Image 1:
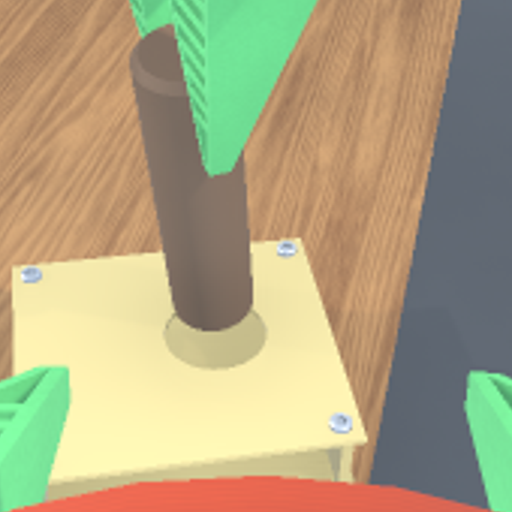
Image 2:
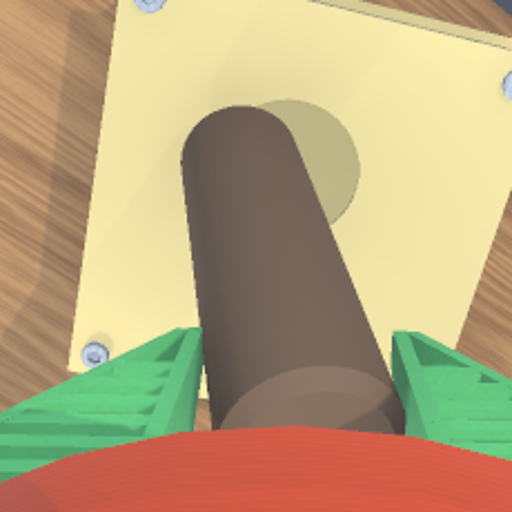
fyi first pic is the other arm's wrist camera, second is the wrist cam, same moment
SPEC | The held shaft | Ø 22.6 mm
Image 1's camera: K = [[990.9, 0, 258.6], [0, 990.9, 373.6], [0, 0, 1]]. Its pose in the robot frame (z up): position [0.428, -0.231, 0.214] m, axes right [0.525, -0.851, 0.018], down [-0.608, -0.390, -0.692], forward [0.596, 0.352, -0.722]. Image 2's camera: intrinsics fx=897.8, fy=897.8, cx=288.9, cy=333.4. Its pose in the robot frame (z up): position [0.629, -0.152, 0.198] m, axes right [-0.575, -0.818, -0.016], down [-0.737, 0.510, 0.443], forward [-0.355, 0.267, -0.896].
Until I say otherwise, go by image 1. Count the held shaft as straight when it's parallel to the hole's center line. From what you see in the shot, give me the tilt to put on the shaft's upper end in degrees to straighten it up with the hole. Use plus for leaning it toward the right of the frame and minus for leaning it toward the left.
4°
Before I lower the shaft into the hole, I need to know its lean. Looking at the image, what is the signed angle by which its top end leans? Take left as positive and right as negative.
4°
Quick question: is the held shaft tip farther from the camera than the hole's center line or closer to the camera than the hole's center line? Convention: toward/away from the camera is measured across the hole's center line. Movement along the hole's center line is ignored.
Farther
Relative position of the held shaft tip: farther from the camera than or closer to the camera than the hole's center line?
Farther
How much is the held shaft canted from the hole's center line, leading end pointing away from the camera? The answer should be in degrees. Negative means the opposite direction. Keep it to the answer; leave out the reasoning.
11
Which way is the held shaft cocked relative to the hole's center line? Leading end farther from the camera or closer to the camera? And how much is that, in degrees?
Farther, 11°
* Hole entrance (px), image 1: (215, 332)
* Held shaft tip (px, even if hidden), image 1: (213, 302)
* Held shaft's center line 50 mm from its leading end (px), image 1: (198, 177)
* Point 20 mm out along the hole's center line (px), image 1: (214, 277)
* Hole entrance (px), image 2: (287, 171)
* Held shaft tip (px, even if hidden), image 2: (239, 159)
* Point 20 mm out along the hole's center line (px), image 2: (286, 203)
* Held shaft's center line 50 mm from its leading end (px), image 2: (273, 290)
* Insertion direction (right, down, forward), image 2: [0.02, -0.44, 0.90]
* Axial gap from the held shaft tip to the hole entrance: 2 mm
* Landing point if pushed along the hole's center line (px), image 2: (239, 155)
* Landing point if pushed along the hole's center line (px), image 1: (213, 308)
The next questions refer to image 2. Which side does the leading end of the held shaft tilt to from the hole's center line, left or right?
Left
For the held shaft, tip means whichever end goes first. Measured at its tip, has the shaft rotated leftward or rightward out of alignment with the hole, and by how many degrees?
Leftward, 10°
